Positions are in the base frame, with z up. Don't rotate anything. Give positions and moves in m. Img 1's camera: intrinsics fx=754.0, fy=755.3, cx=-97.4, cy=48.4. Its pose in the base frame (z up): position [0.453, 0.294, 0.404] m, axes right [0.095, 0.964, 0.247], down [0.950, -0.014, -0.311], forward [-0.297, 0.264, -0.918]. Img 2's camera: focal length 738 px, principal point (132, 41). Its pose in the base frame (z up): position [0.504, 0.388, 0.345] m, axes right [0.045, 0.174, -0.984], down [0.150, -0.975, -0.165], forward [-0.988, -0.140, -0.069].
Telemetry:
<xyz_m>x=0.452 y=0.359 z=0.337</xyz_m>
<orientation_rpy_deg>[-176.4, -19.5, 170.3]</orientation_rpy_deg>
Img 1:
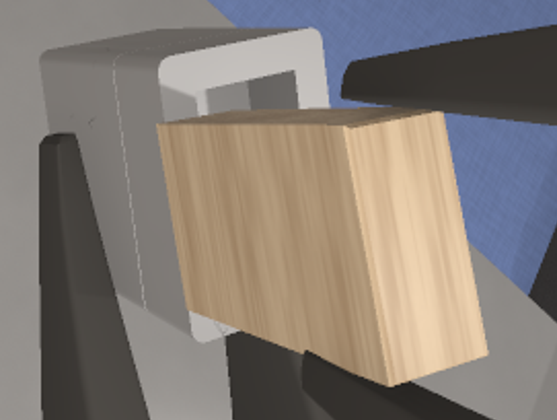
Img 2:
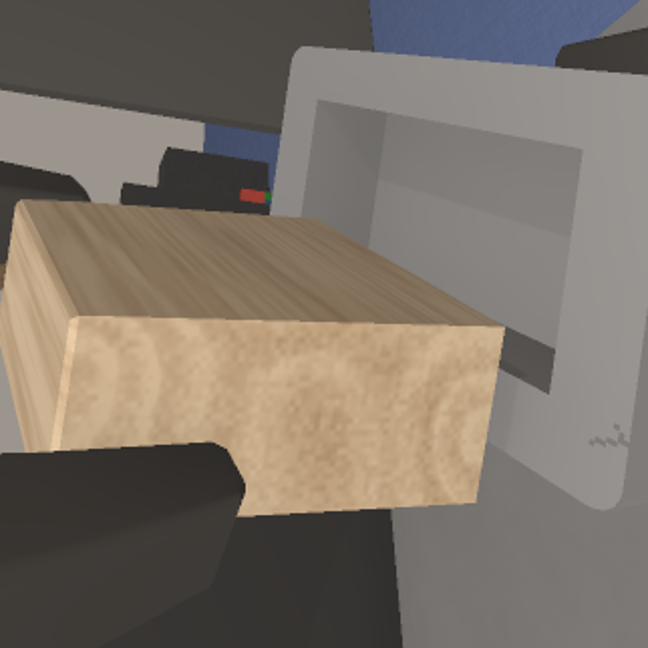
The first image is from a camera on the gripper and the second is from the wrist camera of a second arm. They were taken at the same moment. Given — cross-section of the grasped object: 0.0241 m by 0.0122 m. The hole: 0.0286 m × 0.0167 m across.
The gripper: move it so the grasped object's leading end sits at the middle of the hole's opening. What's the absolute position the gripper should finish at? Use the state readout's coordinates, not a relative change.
x=0.449 y=0.368 z=0.336

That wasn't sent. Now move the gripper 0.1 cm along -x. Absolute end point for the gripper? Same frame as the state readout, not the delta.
x=0.451 y=0.359 z=0.337
